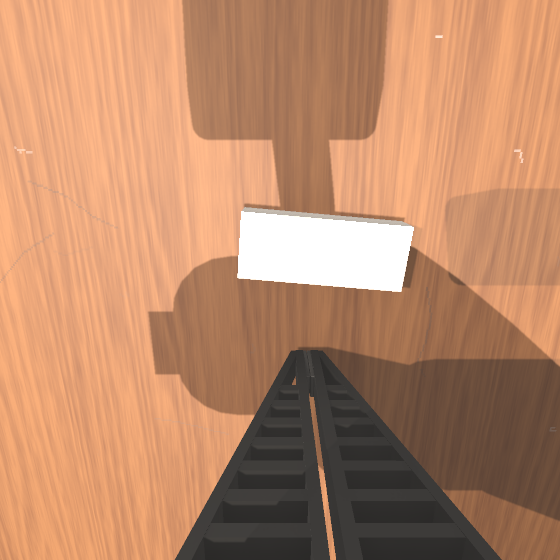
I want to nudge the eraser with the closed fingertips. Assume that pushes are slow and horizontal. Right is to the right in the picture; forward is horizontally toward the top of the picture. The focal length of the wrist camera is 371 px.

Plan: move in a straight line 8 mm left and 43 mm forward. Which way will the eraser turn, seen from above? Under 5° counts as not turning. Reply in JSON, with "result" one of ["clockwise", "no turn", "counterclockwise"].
{"result": "clockwise"}

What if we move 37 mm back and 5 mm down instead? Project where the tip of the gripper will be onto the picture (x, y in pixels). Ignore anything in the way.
(303, 432)

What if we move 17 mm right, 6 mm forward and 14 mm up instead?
(360, 363)
